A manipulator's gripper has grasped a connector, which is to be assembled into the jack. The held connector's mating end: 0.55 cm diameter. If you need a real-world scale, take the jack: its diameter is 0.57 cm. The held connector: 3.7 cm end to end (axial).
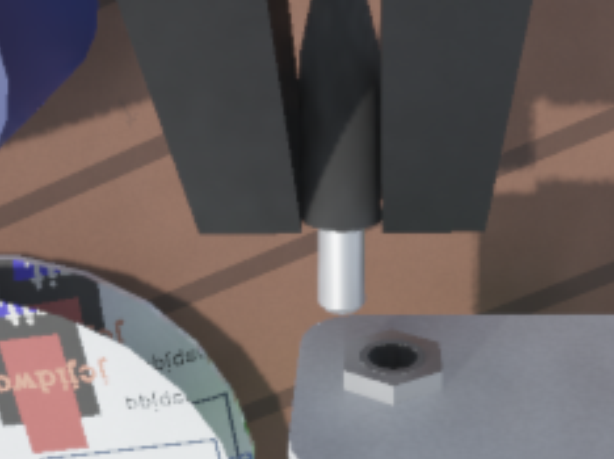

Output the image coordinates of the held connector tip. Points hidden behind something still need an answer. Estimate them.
(342, 308)

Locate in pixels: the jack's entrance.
(392, 356)

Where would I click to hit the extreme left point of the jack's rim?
(367, 356)

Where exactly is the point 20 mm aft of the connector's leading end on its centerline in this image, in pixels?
(340, 144)

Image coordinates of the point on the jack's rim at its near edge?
(393, 369)

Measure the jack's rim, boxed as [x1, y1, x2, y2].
[367, 343, 417, 369]

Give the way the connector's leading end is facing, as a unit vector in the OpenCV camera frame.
[0.01, 0.97, 0.23]

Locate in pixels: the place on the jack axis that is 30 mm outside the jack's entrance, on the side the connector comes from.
(394, 101)

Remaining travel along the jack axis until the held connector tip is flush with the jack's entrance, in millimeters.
1.7 mm

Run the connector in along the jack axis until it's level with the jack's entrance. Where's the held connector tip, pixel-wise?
(342, 321)

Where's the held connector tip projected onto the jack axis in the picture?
(392, 343)

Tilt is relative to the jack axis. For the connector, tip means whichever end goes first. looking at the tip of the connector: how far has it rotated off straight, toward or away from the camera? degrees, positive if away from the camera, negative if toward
-8°

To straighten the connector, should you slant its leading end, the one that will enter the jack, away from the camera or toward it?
away

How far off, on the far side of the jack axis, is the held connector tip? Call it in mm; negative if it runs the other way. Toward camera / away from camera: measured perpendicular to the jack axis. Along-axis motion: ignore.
+8.2

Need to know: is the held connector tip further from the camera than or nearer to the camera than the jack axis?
further
